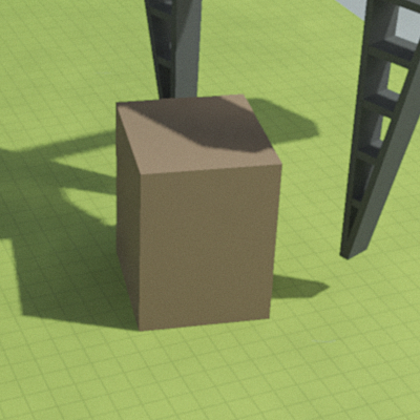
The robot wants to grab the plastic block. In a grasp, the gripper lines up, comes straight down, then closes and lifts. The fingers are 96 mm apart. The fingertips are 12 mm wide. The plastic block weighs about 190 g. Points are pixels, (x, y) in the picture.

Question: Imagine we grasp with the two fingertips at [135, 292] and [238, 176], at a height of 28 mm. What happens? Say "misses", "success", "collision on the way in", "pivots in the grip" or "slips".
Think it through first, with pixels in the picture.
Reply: Way in: clear.
The fingers overlap it by 41 mm from their tips.
Width at the pads: 78 mm
Once gripped, the pads press on it head-on.
Weight: about 190 g
Center of mass: [192, 210], 2 mm horizontally from the middle of where it's gripped
The pads can hold that.
Answer: success
